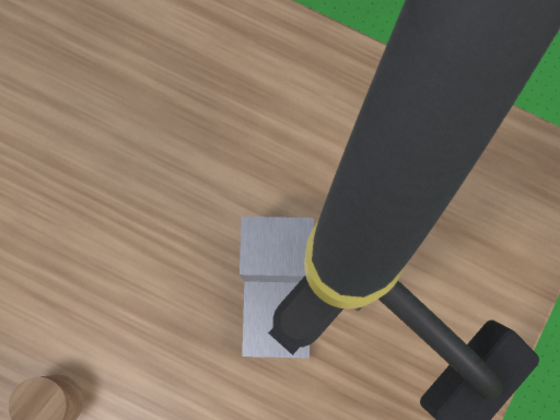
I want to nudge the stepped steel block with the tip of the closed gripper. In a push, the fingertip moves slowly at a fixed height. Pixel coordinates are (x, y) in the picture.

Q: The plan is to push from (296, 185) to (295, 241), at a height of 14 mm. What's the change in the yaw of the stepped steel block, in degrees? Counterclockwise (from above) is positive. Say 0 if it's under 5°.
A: -20
